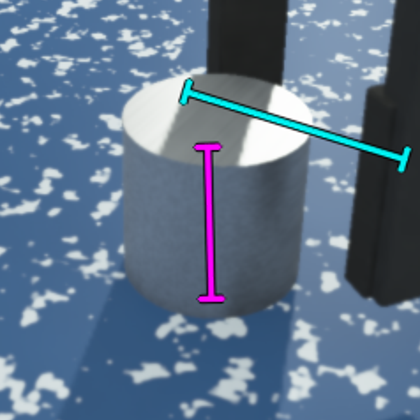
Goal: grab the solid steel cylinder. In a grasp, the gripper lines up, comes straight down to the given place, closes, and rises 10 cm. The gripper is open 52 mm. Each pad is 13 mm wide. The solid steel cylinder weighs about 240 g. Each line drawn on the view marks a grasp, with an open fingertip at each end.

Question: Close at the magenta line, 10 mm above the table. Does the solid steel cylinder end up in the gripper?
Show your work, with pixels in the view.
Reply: Open fingertips: (211, 298) and (207, 147)
Way in: clear.
The fingers overlap it by 23 mm from their tips.
Width at the pads: 34 mm
Once gripped, the pads press on it head-on.
Weight: about 240 g
Center of mass: (213, 192), 1 mm horizontally from the middle of where it's gripped
The pads can hold that.
Answer: Yes
